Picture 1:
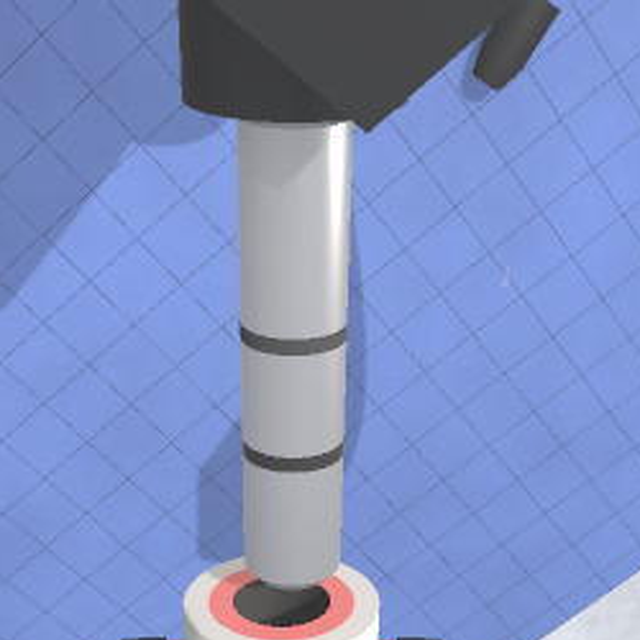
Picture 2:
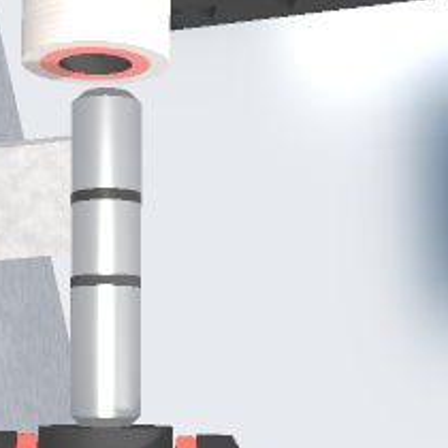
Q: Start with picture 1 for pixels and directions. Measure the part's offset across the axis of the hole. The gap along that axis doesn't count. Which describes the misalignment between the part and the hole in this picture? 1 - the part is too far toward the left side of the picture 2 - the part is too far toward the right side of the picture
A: 2

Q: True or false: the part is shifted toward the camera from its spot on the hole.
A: True
